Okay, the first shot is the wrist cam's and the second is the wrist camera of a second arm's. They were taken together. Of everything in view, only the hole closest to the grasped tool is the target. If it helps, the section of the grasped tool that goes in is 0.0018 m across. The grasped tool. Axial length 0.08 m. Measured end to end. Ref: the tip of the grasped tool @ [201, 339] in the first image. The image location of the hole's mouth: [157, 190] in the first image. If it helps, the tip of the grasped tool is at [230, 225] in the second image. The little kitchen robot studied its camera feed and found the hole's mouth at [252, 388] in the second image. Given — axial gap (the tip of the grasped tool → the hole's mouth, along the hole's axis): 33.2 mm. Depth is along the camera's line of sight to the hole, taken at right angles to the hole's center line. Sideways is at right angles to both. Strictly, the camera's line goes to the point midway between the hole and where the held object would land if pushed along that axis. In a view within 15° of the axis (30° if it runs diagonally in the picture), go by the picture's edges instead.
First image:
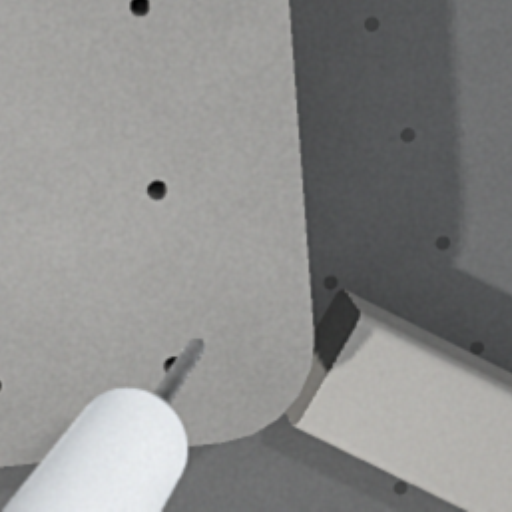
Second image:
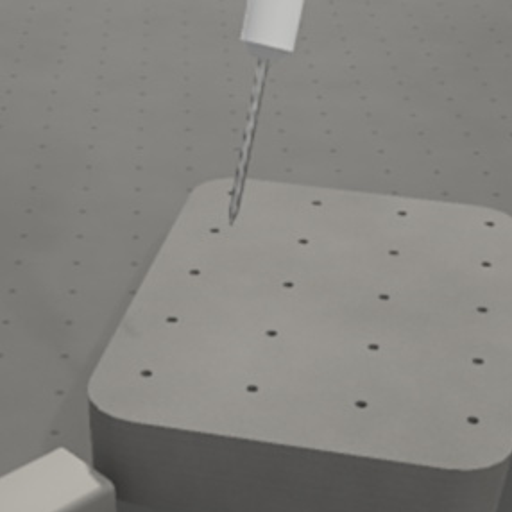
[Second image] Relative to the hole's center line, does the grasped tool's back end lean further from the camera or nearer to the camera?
Further

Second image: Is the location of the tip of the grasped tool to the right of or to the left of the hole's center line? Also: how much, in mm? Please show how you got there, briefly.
Leading end at [230, 225], hole at [252, 388]
Gap along the axis ≈ 33.2 mm
Pushed straight in, it lands at [224, 383]
Its miss has a component of 27.7 px to the left
Scale that way ≈ 4.88 px/mm
Offset = 27.7 / 4.88 = 5.7 mm
So: 5.7 mm left

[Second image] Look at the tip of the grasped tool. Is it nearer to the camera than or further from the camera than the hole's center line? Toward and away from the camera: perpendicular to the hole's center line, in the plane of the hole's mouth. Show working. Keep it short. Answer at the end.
The second image: leading end at [230, 225], hole at [252, 388]
The first image: leading end at [201, 339], hole at [157, 190]
Let g be the gap along the axis, d the offset away from the second image's camera, and s the offset to the right in the second image
s ≈ -5.7 mm
In the second image it looks 28.6 mm out along the axis: 0.84 g + 0.54 d + 0.01 s = 28.6
In the first image it looks -2.3 mm across the axis (right is positive): -0.99 d + 0.16 s = -2.3
Solving: g = 33.2 mm, d = 1.4 mm
So: Further

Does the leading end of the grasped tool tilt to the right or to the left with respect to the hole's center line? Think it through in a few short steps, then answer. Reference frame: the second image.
Leading end at [230, 225]
30 mm back along its center line: [267, 41]
If it were straight, that would be at [237, 46]
The difference has a component of 29.7 px to the right
At about 6.03 px/mm, that's 29.7 / 6.03 = 4.9 mm
Its back end leans asin(4.9 / 30) = 9° that way, so its leading end points to the left
So: Left

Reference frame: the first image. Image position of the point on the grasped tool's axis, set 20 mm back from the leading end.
[157, 405]

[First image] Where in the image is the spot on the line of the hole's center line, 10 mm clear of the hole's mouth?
[168, 214]

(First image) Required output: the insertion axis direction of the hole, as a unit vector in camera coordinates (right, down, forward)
[-0.02, -0.18, 0.98]

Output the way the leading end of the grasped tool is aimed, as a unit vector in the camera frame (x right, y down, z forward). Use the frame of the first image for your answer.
[0.32, -0.10, 0.94]

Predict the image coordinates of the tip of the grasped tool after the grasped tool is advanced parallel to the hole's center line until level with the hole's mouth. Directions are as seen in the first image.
[158, 237]

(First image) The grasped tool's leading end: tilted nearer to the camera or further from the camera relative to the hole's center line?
Further

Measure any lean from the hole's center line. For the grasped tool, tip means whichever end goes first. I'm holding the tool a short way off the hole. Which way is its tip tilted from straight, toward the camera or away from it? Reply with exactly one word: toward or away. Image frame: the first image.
away

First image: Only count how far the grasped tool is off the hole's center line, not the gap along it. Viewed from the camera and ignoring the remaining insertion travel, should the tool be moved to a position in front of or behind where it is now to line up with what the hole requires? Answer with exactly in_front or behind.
in_front

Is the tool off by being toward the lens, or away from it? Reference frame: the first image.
Away from the lens, 5.4 mm.
